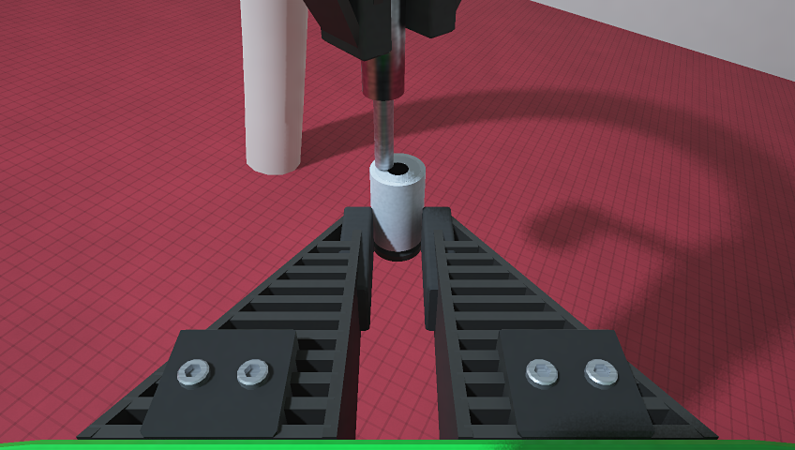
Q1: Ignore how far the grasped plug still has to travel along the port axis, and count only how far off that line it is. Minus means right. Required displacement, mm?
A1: -3 mm
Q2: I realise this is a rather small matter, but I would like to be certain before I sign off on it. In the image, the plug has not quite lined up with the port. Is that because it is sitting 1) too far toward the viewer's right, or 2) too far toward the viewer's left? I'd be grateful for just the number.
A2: 2
